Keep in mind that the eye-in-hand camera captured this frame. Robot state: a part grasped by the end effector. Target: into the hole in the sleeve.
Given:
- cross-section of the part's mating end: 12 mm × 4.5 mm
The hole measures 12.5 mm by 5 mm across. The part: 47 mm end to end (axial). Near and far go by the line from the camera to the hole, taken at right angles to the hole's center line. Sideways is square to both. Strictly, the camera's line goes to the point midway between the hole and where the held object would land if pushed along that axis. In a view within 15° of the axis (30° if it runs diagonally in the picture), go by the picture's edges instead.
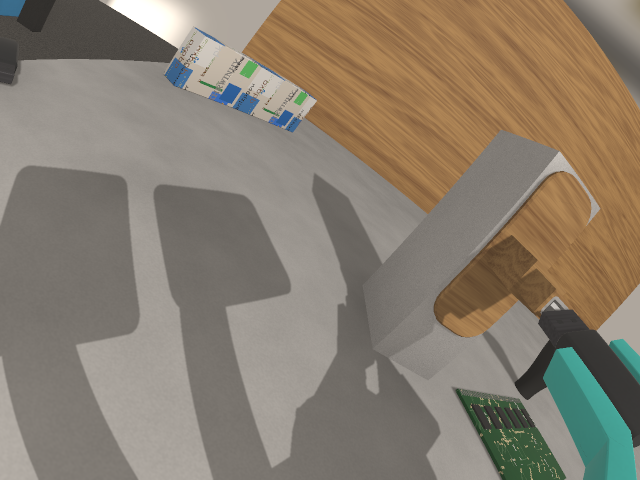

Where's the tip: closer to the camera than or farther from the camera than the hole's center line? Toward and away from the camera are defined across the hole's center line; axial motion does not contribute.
closer
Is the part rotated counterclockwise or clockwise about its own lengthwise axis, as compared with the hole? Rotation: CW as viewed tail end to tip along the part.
counterclockwise
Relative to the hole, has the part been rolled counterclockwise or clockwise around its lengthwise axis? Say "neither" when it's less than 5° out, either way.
counterclockwise
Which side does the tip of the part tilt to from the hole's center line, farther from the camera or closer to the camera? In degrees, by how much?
0.0°
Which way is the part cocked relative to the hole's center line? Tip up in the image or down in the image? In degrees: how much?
0.0°
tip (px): (555, 316)
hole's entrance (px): (558, 314)
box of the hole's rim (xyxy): [543, 298, 571, 328]
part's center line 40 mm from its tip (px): (627, 415)
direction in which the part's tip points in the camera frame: [0.02, -0.42, 0.91]
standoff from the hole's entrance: 1.1 mm
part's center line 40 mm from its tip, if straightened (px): (627, 415)
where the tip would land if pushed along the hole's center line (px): (553, 314)
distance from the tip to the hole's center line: 1.8 mm
